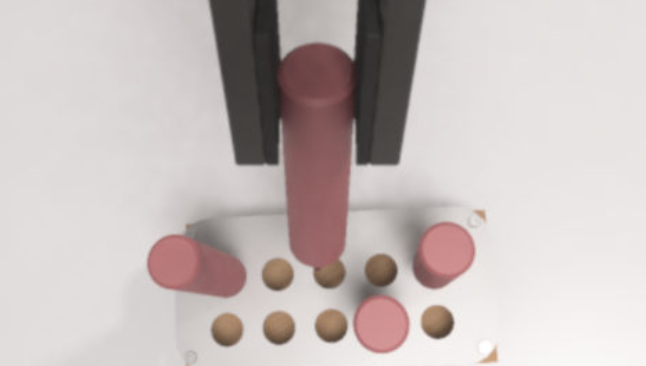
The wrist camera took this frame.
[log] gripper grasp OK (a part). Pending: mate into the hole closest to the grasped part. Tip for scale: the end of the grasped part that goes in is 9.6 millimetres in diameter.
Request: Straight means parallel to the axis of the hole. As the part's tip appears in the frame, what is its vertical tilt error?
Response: Tip tilted down
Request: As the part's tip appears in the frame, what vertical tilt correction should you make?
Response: Tip tilted up
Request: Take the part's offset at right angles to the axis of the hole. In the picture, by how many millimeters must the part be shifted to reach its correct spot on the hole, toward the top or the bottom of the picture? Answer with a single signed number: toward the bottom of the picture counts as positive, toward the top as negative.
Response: -2.5 mm
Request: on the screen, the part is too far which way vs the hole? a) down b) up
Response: a
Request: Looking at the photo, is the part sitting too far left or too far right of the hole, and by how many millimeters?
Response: Too far right, 1.4 mm
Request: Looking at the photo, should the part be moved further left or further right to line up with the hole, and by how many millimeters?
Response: Further left, 1.4 mm
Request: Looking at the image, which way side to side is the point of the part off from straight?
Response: Left
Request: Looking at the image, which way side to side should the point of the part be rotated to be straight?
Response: Right
